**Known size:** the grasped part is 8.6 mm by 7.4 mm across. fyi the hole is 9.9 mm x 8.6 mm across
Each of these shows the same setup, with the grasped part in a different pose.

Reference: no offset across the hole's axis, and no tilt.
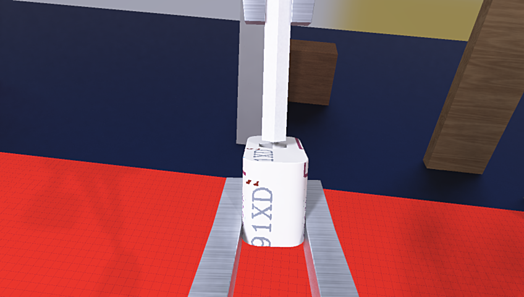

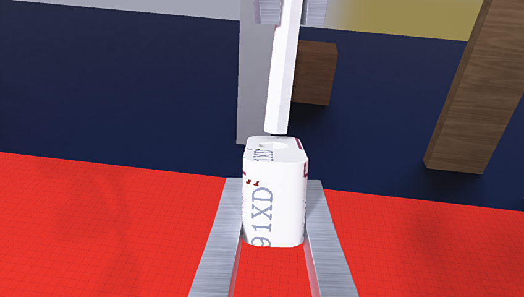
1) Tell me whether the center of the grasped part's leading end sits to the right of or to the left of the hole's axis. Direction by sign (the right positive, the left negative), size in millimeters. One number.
0
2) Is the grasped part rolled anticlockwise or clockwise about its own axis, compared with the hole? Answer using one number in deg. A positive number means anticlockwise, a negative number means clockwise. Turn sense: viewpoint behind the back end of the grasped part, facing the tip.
3
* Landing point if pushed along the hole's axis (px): [274, 139]

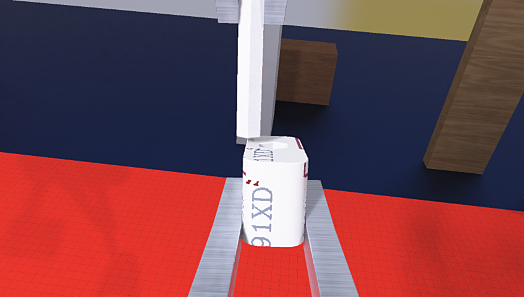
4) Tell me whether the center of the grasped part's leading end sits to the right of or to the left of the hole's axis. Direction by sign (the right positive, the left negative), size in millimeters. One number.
-8
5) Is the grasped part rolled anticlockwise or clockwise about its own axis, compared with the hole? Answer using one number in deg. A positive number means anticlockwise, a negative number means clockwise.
-2
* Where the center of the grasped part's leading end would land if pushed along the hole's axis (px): [248, 142]

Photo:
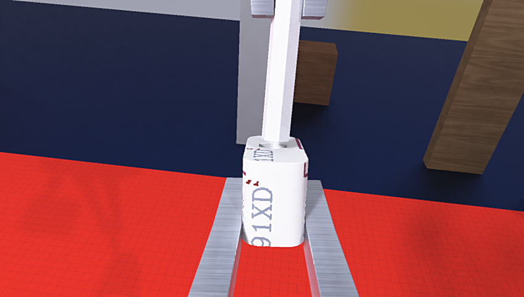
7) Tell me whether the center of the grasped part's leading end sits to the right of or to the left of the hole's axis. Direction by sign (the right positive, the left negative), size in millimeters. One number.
0
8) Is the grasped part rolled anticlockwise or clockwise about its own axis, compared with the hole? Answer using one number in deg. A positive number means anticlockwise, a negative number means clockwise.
12
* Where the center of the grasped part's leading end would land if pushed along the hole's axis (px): [274, 149]

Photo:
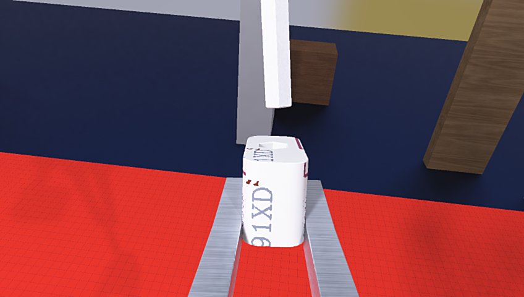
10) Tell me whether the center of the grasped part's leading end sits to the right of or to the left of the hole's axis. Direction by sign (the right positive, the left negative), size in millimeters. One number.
1
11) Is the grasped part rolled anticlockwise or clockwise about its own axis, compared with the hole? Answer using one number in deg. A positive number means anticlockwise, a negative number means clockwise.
1
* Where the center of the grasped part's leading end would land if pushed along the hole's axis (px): [276, 148]

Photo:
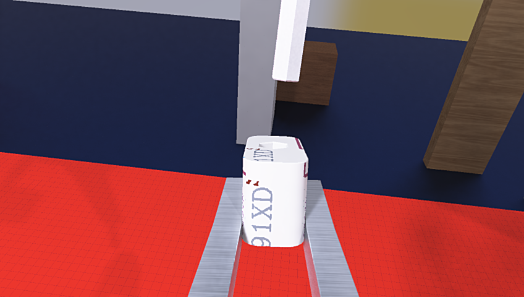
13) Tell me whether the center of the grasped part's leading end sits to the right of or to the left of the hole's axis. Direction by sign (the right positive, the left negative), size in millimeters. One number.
3
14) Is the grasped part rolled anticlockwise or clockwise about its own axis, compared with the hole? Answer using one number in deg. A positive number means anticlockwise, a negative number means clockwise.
1
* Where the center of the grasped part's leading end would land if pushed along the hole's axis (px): [282, 149]

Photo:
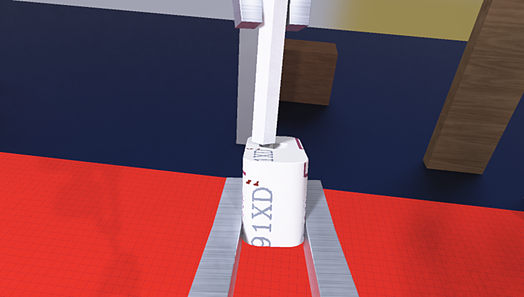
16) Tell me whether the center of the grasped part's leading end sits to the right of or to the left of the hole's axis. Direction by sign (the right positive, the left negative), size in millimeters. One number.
-3
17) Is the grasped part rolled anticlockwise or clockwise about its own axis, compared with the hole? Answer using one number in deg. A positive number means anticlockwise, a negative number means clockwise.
-2
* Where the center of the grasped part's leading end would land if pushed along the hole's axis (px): [263, 143]

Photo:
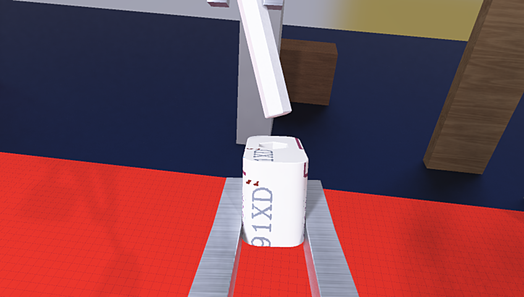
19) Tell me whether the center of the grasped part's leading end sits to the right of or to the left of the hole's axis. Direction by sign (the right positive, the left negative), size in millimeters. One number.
1
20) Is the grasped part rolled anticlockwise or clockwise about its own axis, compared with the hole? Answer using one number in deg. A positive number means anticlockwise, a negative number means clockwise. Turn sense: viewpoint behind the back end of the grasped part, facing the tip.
19
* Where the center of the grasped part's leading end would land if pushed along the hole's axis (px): [277, 145]
